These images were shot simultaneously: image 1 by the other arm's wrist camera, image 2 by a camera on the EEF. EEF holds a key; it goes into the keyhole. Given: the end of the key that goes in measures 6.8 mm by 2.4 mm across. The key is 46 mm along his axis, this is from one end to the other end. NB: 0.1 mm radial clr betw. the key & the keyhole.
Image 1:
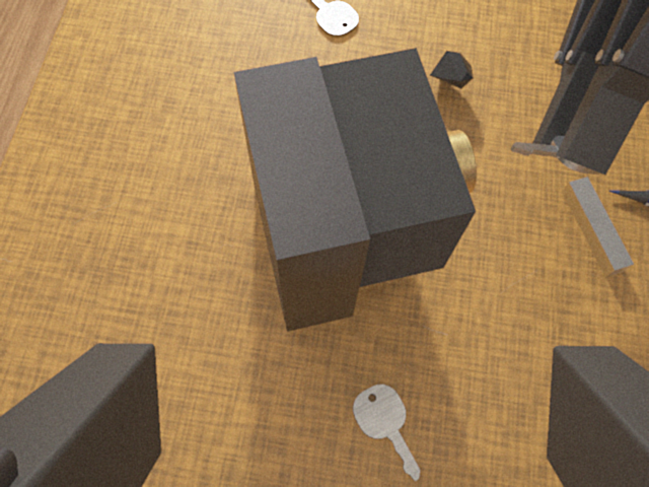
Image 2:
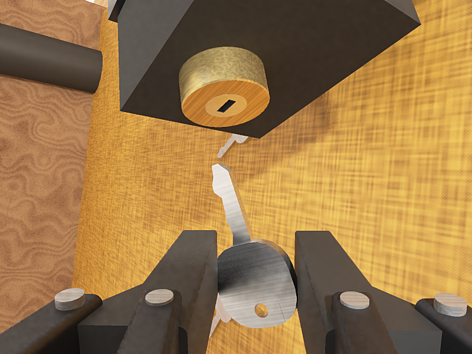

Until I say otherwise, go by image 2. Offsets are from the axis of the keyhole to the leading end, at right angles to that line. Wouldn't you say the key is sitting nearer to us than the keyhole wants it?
Yes

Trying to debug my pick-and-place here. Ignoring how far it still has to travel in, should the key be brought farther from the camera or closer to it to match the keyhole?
Farther

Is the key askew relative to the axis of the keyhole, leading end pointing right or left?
left

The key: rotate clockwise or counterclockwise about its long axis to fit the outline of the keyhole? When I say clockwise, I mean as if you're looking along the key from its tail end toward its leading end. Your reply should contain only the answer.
counterclockwise

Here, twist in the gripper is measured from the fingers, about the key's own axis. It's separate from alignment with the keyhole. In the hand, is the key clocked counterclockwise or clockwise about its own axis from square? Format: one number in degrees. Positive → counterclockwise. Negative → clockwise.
25

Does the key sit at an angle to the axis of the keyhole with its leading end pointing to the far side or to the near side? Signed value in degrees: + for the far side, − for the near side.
-17

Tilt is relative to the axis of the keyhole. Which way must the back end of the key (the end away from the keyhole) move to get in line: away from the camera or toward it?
Toward it

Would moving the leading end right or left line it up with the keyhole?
right

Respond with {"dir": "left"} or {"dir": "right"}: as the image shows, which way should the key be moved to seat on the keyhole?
{"dir": "right"}

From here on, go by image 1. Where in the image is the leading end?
(512, 148)

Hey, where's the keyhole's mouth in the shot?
(464, 161)

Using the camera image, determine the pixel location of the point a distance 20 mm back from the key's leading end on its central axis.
(551, 152)

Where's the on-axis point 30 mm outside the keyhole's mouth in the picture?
(531, 147)

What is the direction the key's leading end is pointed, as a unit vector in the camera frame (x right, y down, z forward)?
[-0.94, -0.03, -0.35]

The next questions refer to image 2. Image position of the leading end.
(216, 164)

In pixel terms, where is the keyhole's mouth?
(226, 106)

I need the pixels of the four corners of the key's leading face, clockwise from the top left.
(211, 165), (217, 163), (221, 163), (216, 165)

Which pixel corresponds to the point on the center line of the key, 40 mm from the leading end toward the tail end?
(262, 303)

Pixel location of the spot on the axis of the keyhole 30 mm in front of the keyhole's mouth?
(239, 200)

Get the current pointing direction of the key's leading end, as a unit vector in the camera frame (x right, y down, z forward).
[-0.31, -0.95, 0.05]

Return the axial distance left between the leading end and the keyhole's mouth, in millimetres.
19.5 mm

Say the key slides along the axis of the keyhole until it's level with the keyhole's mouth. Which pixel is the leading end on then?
(209, 104)

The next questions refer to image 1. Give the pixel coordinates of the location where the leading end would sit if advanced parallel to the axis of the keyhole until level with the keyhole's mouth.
(468, 157)

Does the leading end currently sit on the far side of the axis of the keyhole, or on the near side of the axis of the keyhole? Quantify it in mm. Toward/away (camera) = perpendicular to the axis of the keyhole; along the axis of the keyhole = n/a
near side, 5.3 mm

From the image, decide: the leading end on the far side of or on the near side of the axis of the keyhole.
near side
